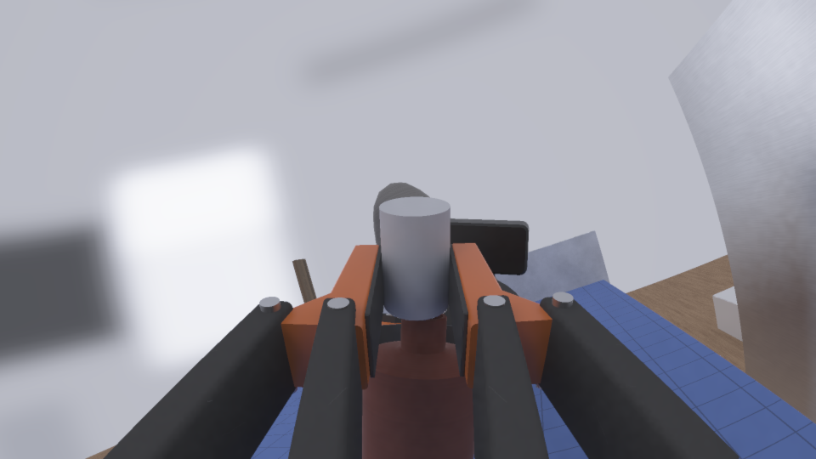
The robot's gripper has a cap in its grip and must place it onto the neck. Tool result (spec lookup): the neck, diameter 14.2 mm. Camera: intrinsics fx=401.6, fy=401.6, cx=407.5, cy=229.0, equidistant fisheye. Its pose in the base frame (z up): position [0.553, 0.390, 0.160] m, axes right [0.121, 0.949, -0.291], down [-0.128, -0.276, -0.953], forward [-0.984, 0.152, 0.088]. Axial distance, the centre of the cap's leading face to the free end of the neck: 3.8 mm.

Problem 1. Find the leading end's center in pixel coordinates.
(416,304)
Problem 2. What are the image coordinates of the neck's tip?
(424,315)
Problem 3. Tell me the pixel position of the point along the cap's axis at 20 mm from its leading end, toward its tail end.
(415,243)
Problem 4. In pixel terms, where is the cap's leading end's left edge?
(384,303)
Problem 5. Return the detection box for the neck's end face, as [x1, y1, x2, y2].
[401, 310, 446, 320]
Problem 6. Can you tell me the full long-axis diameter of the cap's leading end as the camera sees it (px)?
64 px
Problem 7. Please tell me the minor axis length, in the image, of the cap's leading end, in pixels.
32 px
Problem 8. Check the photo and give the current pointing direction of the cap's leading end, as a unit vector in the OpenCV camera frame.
[0.02, 0.94, 0.33]
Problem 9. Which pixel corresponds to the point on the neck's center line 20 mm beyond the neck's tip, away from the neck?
(426,251)
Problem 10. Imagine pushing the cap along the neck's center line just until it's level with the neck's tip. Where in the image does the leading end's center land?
(415,316)
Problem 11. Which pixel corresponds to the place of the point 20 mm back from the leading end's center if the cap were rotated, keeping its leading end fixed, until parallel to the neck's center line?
(418,238)
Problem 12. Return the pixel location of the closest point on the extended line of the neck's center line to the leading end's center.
(424,303)
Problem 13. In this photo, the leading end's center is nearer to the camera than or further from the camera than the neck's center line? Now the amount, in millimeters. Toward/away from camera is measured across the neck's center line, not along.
Nearer, 2 mm
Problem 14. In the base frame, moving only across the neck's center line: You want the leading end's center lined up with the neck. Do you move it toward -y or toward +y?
+y
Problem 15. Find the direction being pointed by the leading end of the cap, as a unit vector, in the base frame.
[-0.44, -0.19, -0.88]
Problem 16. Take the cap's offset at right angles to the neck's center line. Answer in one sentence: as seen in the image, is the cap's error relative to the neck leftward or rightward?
Its error is leftward.
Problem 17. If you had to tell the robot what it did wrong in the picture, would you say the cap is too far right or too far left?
I'd say it's too far left.
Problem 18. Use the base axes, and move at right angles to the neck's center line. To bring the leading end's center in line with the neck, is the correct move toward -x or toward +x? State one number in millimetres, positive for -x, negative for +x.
1
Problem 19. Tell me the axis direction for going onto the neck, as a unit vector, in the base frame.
[-0.14, -0.31, -0.94]
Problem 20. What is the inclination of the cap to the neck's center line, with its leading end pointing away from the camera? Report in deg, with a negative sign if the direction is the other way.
19.1
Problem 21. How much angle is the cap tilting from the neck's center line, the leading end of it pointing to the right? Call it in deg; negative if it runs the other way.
2.3
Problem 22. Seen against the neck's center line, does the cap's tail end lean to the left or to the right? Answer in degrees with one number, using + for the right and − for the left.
-2.3
